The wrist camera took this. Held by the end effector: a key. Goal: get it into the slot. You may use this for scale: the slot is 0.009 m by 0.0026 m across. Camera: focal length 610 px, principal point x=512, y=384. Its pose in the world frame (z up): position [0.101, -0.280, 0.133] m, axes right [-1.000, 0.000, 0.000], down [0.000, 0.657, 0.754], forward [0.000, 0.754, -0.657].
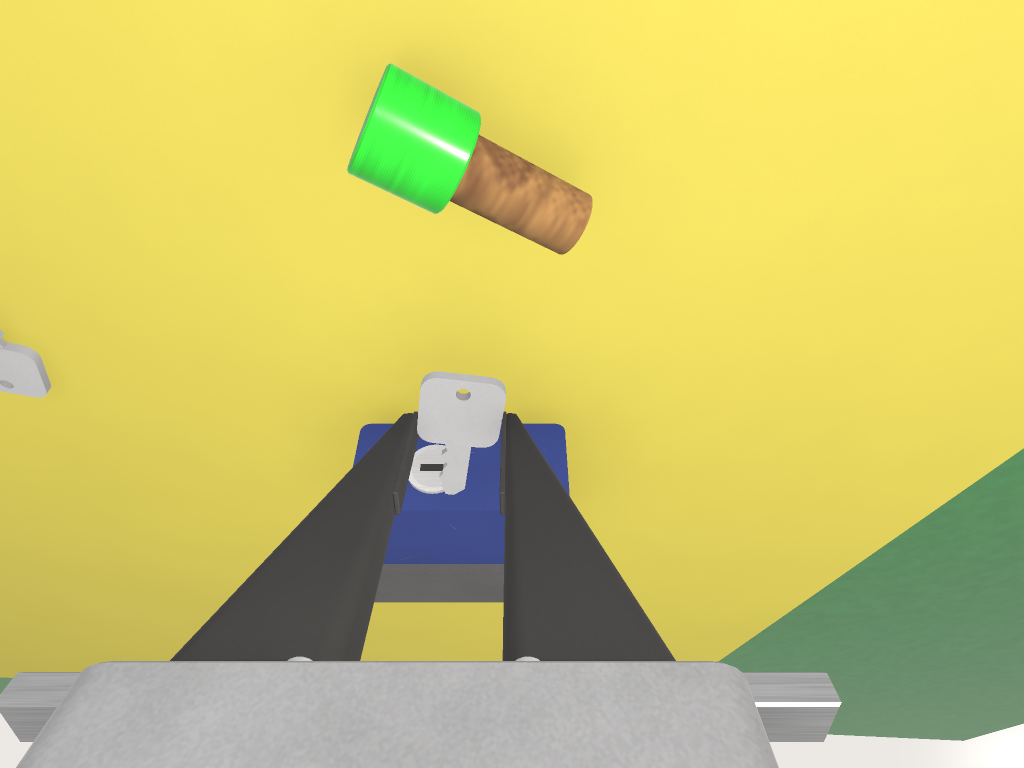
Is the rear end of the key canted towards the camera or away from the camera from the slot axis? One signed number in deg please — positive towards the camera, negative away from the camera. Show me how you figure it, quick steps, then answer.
Leading end at x=450, y=491
30 mm back along its center line: x=460, y=417
If it were straight, that would be at x=441, y=433
The difference has a component of 15.2 px away from the camera
At about 2.91 px/mm, that's 15.2 / 2.91 = 5.2 mm
Its rear end leans asin(5.2 / 30) = 10° that way, so its leading end points towards the camera
So: -10
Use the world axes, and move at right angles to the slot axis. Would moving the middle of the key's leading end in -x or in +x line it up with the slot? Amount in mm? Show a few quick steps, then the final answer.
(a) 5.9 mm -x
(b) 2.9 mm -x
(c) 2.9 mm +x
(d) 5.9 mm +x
Move right ≈ -3.6 mm, along [-0.98, 0.00, -0.21]
Move away from the camera ≈ 11.2 mm, along [0.21, 0.00, -0.98]
x: -3.6 × -0.98 + 11.2 × 0.21 = 5.9 mm
So: d
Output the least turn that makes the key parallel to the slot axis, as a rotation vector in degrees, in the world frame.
[-12, 0, 9]
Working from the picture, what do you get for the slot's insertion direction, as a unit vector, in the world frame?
[0.00, 1.00, 0.00]
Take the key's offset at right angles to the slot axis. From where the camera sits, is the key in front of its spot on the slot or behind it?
in front
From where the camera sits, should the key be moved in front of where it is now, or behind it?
behind
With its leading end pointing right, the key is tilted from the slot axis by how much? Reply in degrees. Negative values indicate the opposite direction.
-11
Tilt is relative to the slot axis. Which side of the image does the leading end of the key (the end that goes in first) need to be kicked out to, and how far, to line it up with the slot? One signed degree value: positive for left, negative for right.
-11°
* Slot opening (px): x=434, y=467
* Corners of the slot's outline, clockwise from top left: x=420, y=464, x=448, y=464, x=448, y=470, x=419, y=470
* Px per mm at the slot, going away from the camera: 2.6
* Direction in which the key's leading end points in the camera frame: [-0.15, 0.79, 0.59]
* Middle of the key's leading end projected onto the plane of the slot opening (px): x=450, y=495
